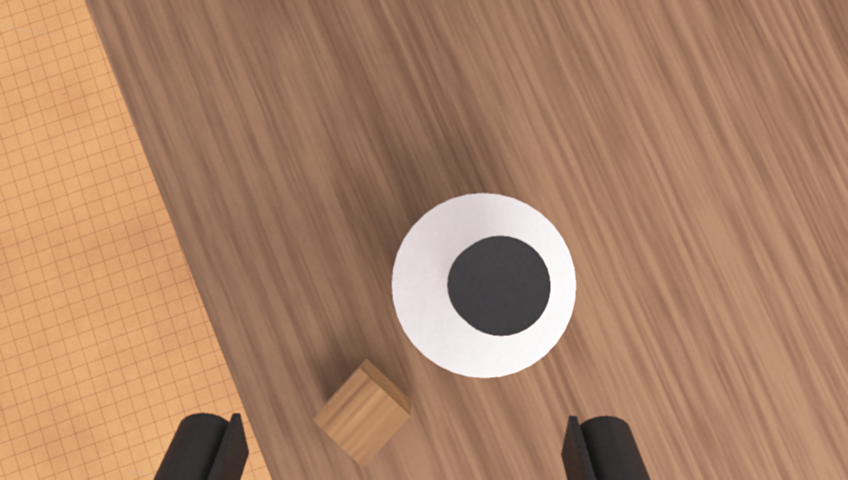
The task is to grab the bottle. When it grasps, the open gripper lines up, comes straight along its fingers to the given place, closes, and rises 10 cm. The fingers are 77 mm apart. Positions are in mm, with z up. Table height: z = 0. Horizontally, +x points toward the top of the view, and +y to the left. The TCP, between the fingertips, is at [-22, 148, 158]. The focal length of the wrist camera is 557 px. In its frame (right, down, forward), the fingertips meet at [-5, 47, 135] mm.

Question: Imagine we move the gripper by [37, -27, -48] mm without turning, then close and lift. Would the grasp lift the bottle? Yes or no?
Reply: Yes
